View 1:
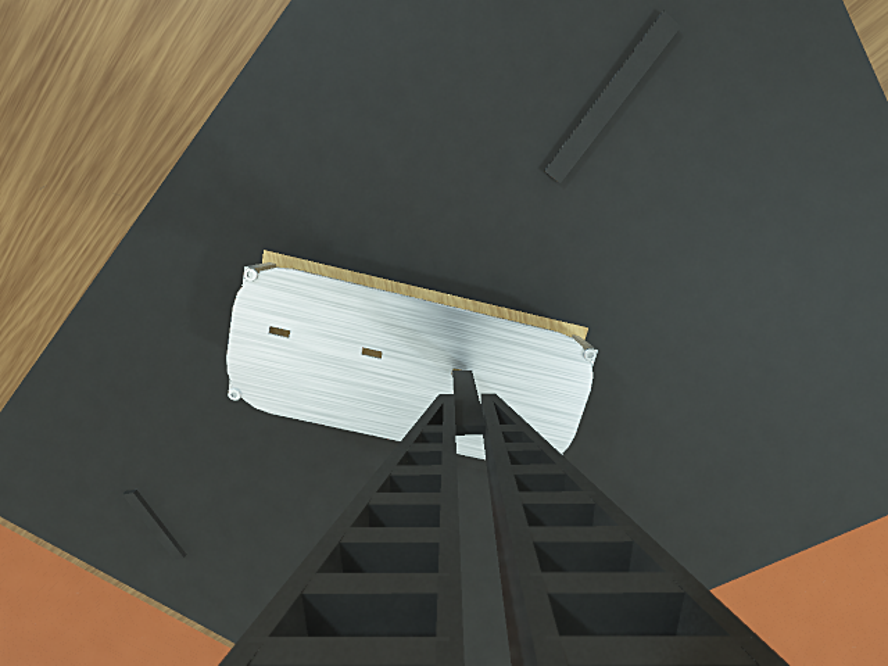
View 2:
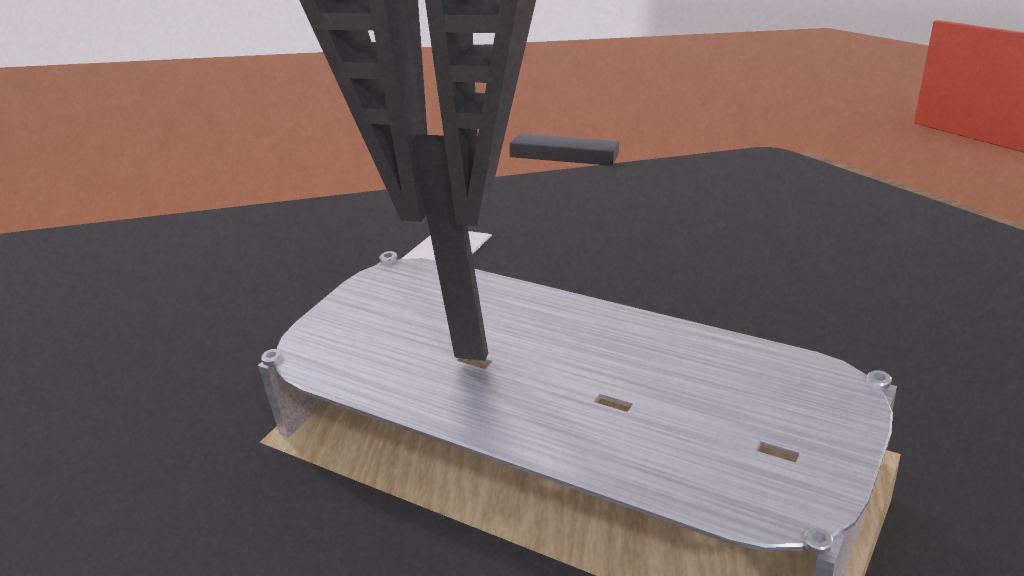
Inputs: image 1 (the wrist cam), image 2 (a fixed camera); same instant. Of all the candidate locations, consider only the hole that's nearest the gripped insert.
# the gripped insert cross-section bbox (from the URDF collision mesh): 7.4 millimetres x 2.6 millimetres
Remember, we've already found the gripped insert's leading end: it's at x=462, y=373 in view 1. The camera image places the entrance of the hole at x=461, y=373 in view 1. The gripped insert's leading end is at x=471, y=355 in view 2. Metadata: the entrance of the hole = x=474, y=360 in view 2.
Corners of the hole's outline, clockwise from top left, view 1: x=453, y=368, x=472, y=372, x=470, y=379, x=451, y=375
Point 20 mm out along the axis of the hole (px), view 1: x=464, y=393
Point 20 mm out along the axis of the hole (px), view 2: x=463, y=290
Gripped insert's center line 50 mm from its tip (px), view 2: x=438, y=171
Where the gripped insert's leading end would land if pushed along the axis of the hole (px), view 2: x=472, y=363
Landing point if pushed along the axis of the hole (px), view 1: x=462, y=371
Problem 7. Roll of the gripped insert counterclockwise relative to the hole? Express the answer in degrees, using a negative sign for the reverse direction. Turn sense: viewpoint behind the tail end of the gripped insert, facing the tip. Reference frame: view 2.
14.5
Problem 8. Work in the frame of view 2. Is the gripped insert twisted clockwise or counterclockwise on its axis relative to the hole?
Counterclockwise
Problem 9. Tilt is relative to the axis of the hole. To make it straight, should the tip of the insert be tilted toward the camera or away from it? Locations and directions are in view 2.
The tip should be tilted 5.1° toward the camera.
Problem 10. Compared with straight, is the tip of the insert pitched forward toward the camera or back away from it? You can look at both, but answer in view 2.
The tip is pitched back away from the camera.
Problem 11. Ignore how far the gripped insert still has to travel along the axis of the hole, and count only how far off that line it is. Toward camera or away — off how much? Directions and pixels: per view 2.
0.8 mm toward the camera.
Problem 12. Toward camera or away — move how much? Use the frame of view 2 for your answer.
0.8 mm away from the camera.
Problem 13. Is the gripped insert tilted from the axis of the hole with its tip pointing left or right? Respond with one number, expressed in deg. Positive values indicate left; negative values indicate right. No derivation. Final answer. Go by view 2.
-1.2
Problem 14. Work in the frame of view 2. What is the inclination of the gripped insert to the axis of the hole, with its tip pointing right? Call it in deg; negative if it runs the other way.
1.2
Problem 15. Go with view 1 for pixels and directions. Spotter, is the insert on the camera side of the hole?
Yes
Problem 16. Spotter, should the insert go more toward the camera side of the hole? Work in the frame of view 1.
No
